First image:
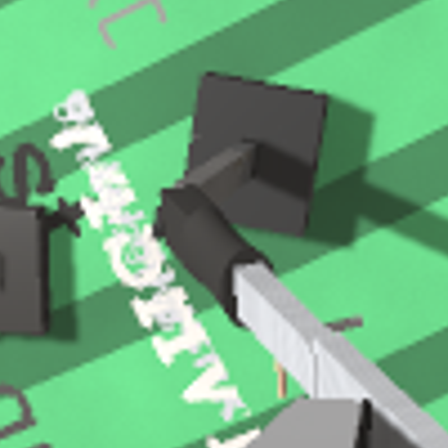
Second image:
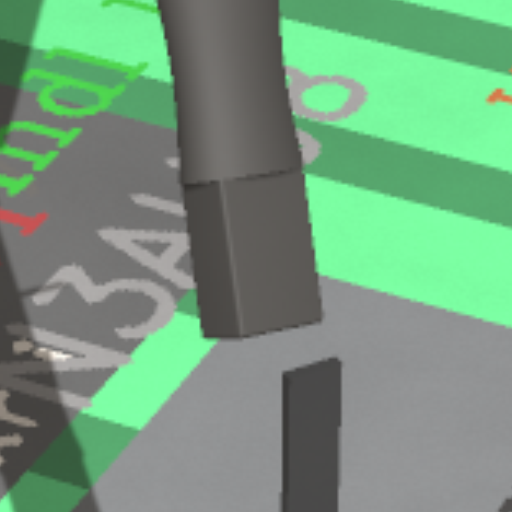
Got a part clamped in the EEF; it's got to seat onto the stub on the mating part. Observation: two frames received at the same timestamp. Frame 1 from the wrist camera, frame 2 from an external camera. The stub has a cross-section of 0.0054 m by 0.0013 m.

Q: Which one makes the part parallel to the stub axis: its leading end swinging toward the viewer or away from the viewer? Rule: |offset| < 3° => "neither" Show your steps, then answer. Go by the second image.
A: If it were straight, the part would be seen about 55° from end-on
It's seen about 85° from end-on
Its tail end leans 85 - 55 = 30° away from the viewer, so its leading end points toward the viewer
Final answer: away
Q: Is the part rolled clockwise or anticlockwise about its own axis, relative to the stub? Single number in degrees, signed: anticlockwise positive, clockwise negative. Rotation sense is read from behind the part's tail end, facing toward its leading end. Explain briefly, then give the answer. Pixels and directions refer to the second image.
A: Across its leading end, its midline runs from [221, 340] to [305, 322]
Matched to the stub, that would run from [213, 340] to [312, 322]
So it's rolled about 14° anticlockwise
Final answer: 14
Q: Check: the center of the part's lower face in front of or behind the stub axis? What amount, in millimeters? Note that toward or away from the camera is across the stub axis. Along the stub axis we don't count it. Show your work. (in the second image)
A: The second image: leading end at [263, 331], stub at [312, 367]
The first image: leading end at [178, 214], stub at [156, 224]
Let g be the gap along the axis, d the offset away from the second image's camera, and s the offset to the right in the second image
s ≈ -4.5 mm
In the second image it looks 3.2 mm out along the axis: 0.81 g + 0.59 d + 0.01 s = 3.2
In the first image it looks 0.7 mm across the axis (down is positive): 0.97 d + 0.25 s = 0.7
Solving: g = 2.6 mm, d = 1.9 mm
Final answer: behind, 1.9 mm
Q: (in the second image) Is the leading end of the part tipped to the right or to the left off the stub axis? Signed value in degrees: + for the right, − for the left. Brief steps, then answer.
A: Leading end at [263, 331]
20 mm back along its center line: [233, 110]
If it were straight, that would be at [265, 142]
The difference has a component of 33.6 px to the left
At about 11.42 px/mm, that's 33.6 / 11.42 = 2.9 mm
Its tail end leans asin(2.9 / 20) = 8° that way, so its leading end points to the right
Final answer: 8
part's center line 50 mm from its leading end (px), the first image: [299, 341]
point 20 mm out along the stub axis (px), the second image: [316, 180]
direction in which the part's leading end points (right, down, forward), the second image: [0.13, 0.99, 0.09]
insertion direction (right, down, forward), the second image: [-0.05, 0.82, 0.57]
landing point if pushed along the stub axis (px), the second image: [263, 354]
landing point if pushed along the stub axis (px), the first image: [181, 211]
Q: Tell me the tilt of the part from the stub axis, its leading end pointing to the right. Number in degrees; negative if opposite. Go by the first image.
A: -29
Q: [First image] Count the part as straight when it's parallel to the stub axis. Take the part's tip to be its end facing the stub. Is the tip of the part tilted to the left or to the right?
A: The tip is tilted to the left.
